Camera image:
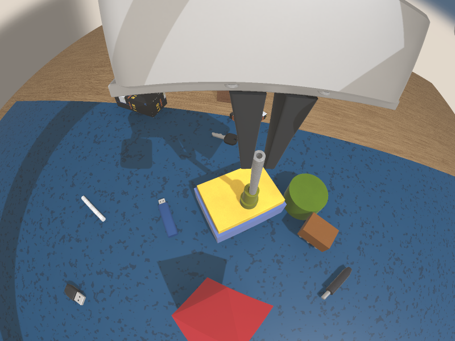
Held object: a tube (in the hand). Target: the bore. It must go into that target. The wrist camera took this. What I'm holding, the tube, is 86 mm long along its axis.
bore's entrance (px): (251, 189)
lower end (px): (252, 191)
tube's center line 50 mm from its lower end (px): (255, 175)
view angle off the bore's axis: 29°
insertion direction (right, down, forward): [-0.04, 0.56, 0.83]
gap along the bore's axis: 3 mm
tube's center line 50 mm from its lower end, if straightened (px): (262, 158)
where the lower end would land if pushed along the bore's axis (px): (252, 192)

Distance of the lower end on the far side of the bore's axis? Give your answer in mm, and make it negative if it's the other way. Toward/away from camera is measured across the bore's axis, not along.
-3

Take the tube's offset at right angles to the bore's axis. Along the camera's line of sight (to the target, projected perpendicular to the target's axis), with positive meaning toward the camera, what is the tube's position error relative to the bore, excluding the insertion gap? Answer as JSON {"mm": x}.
{"mm": 3}

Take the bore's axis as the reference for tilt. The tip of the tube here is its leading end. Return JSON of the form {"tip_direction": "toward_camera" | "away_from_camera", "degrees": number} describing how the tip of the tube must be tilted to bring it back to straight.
{"tip_direction": "toward_camera", "degrees": 16}

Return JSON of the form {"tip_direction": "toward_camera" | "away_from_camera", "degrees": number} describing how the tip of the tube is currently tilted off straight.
{"tip_direction": "away_from_camera", "degrees": 16}
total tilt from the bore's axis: 16°
